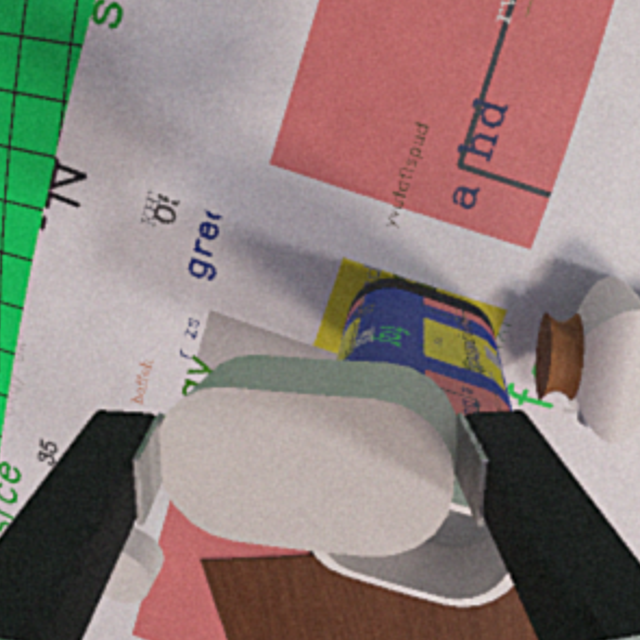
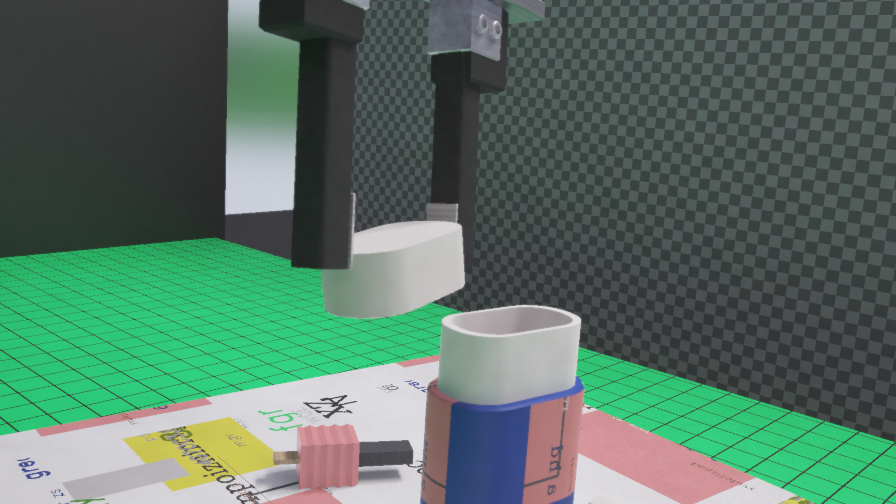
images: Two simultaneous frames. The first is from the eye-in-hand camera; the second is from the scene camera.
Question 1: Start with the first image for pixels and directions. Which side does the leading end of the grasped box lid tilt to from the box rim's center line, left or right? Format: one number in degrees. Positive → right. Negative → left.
5
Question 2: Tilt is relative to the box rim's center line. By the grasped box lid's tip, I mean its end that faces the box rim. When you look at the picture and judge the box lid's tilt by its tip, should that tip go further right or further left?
The tip should go further left.
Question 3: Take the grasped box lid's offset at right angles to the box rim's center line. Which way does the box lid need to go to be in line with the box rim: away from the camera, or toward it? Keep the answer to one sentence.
It needs to go away from the camera.
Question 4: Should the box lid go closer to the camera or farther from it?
Farther
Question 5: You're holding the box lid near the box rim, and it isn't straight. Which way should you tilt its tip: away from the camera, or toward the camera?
toward
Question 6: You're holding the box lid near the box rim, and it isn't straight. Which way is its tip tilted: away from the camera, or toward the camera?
away
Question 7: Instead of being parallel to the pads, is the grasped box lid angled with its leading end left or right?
right
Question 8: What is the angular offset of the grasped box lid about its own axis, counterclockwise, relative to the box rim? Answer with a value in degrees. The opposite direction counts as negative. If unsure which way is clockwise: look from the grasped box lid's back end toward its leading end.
20
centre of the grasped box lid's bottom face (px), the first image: (322,432)
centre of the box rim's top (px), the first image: (418,547)
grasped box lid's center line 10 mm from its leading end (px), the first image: (309,456)
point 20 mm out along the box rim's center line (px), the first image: (416,617)
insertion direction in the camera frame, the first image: [0.13, -0.11, 0.98]
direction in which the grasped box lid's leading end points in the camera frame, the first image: [0.21, -0.02, 0.98]
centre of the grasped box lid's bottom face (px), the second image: (397,295)
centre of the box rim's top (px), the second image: (512,319)
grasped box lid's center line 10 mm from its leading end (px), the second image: (394,260)
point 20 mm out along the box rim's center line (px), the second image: (518,248)
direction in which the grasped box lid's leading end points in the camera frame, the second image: [0.06, 0.98, 0.21]
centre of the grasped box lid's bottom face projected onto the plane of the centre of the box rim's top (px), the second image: (396,312)
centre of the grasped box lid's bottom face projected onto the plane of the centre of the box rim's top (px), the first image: (325,419)
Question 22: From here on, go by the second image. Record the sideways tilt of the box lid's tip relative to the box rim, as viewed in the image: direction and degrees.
Right, 7°
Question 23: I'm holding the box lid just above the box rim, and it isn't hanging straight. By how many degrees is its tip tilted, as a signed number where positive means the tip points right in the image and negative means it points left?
7°
